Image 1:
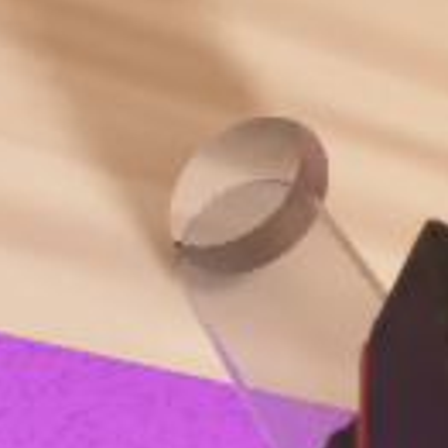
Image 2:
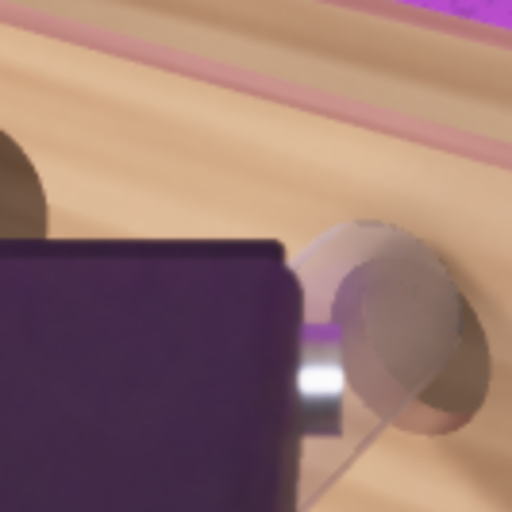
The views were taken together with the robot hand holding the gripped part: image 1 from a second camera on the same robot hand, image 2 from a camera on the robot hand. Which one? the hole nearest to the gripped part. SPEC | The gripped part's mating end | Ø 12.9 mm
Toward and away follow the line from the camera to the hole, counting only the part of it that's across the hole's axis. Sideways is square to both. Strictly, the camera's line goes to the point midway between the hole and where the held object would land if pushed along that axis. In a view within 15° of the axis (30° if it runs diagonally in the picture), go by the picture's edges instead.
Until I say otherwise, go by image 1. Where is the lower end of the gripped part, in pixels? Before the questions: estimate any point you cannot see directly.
(252, 249)

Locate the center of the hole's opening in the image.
(250, 197)

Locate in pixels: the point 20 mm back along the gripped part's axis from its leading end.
(340, 383)

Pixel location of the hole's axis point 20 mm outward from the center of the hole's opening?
(381, 336)

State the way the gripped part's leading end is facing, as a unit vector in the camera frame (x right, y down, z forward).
[-0.36, -0.51, 0.78]

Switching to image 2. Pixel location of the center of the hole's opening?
(408, 346)

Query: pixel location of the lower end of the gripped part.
(382, 300)

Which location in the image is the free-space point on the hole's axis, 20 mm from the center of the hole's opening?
(244, 448)

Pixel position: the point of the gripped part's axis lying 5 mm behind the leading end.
(354, 326)

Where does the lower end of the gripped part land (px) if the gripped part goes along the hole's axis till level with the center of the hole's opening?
(391, 294)

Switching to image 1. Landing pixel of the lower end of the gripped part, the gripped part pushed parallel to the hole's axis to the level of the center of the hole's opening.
(245, 241)

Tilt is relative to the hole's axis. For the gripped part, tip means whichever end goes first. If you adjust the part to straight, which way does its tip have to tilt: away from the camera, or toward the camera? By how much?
Toward the camera, 10 degrees

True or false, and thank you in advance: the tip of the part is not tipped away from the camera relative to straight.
False

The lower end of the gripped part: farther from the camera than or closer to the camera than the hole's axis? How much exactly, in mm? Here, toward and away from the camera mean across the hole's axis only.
Farther, 3 mm

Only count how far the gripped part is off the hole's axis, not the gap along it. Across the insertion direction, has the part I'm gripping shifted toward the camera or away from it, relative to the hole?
It has shifted away from the camera.

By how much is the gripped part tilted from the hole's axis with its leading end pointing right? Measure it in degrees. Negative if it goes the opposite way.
5

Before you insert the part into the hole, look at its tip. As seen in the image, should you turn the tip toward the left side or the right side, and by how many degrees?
The left side, 5 degrees

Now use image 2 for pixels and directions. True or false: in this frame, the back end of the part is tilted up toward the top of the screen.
False

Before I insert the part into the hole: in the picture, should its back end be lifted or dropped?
Lifted
